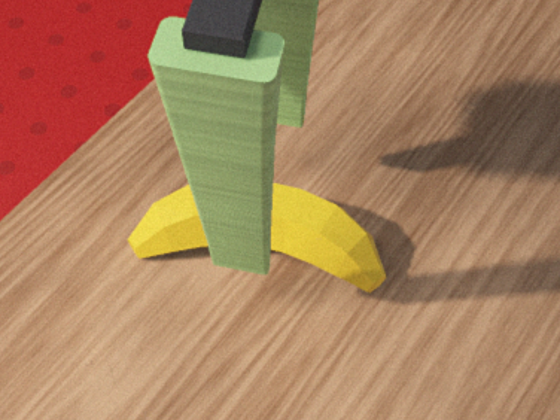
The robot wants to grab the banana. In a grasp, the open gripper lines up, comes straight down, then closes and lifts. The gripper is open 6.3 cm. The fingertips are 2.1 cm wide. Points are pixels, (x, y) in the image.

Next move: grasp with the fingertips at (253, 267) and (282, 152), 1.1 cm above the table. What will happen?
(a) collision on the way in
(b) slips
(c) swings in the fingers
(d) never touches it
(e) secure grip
e
